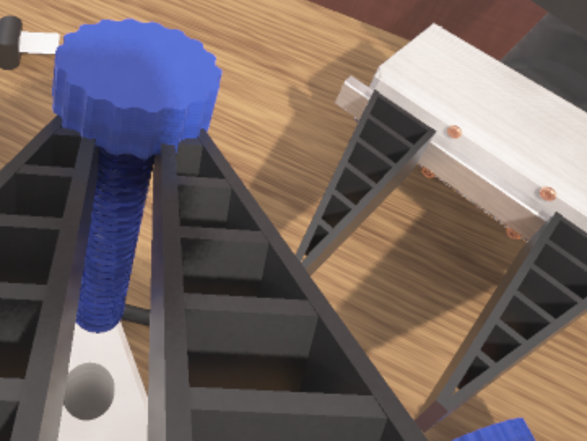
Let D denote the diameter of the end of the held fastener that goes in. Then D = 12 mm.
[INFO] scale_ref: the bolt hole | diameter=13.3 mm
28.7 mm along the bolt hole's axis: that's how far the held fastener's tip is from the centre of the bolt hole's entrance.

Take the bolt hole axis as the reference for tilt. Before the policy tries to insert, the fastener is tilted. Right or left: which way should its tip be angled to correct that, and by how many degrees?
Right, 4 degrees
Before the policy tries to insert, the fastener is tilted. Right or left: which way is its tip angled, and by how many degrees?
Left, 4 degrees
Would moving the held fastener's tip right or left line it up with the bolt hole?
left
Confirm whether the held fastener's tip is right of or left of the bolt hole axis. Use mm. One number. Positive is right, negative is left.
1.2
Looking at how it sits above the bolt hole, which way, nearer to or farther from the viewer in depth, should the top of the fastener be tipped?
Toward the viewer
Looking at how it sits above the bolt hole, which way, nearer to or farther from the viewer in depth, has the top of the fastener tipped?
Away from the viewer
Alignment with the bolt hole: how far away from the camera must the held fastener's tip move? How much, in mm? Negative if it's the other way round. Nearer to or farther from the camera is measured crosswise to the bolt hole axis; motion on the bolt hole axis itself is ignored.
-8.4
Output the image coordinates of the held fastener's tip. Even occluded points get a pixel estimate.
[97, 311]
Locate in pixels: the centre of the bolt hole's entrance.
[88, 390]
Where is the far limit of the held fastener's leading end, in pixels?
[98, 289]
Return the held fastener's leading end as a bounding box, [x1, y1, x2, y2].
[72, 289, 122, 334]
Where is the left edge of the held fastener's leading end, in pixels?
[72, 309]
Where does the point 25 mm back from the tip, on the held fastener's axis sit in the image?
[110, 235]
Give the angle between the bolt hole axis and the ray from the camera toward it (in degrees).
16
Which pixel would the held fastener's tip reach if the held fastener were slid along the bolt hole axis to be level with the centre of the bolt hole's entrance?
[94, 355]
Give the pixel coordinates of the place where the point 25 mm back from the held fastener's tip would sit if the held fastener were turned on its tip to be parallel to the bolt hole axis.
[100, 261]
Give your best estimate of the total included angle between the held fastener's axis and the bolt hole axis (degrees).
14
